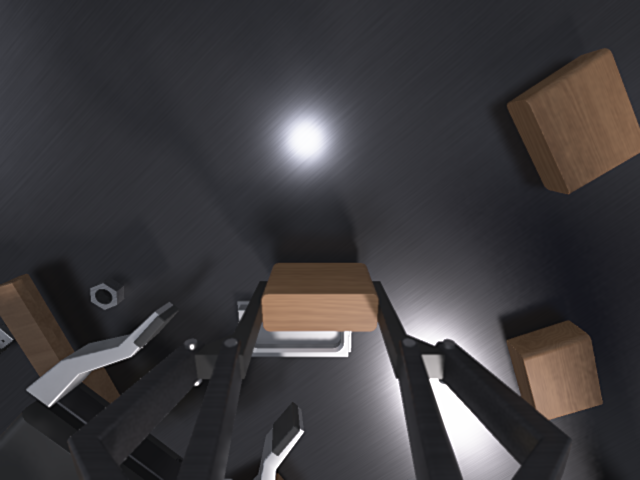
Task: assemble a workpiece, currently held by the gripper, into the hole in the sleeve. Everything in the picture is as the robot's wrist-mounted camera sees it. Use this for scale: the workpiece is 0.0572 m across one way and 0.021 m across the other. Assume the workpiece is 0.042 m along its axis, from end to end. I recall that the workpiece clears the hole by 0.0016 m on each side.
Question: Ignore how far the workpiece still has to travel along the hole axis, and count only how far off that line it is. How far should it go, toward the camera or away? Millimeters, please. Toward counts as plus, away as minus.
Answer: -40.0 mm
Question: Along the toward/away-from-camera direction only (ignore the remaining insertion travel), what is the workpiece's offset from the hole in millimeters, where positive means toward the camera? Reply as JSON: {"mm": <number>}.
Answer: {"mm": 40.0}
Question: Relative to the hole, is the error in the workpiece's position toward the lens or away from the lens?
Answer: Toward the lens
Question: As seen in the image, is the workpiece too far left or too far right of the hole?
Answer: Too far right
